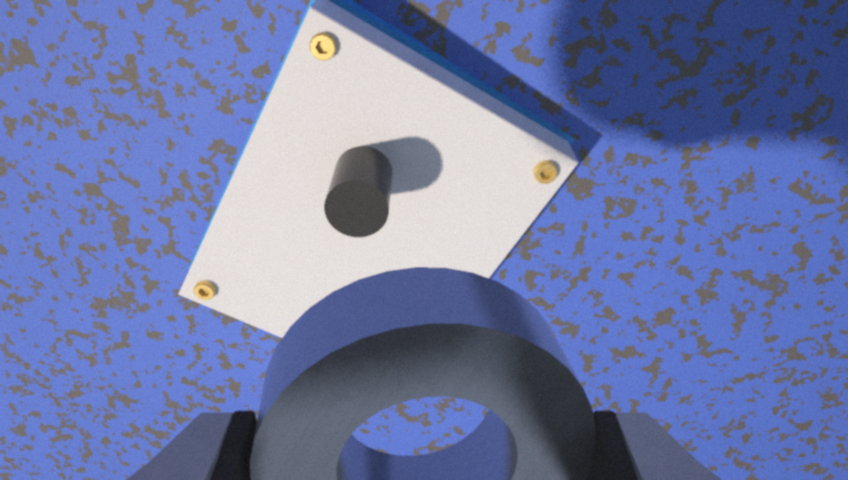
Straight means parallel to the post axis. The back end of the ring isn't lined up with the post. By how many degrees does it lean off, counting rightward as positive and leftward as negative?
+6°

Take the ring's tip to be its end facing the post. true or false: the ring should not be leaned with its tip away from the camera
true

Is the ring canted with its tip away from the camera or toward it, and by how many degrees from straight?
Tip away from the camera, 6°

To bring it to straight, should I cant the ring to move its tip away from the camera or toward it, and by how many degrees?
Tip toward the camera, 6°

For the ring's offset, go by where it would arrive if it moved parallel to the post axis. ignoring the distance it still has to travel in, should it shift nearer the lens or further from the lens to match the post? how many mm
further from the lens, 9 mm

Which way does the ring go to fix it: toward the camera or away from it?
Away from the camera, 9 mm.

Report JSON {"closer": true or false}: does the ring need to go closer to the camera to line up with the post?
{"closer": false}

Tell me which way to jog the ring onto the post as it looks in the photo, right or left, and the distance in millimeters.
Left, 12 millimeters

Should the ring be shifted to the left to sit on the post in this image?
Yes

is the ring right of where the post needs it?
yes
